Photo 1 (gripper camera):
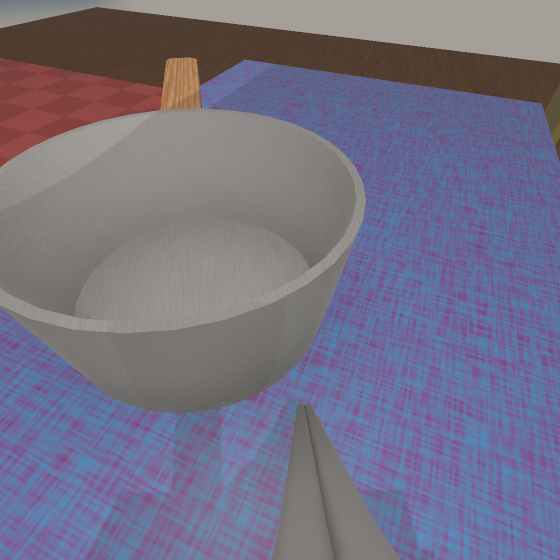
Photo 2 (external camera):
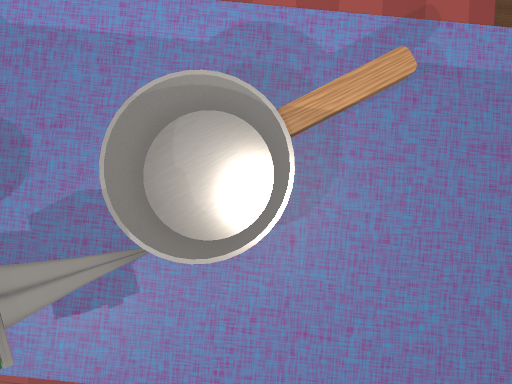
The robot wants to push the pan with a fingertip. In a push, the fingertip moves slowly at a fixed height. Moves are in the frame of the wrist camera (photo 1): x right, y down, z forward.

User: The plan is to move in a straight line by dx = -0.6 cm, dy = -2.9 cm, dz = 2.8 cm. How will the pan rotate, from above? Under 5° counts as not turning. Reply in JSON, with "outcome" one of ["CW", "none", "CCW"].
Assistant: {"outcome": "CCW"}
